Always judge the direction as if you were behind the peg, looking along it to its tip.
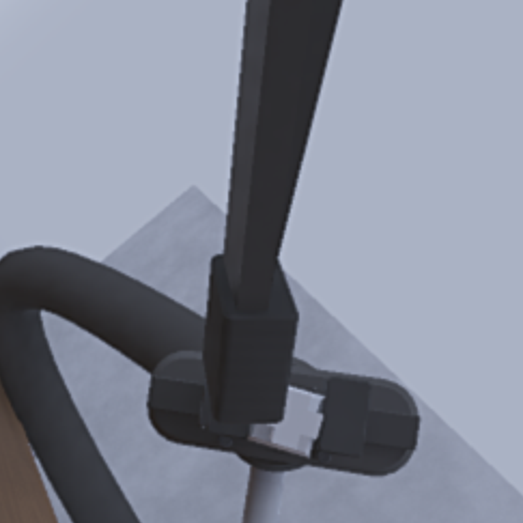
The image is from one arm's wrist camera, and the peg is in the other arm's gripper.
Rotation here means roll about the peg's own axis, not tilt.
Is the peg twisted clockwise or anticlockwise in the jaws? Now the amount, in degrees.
8° anticlockwise
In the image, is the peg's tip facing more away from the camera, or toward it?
Toward
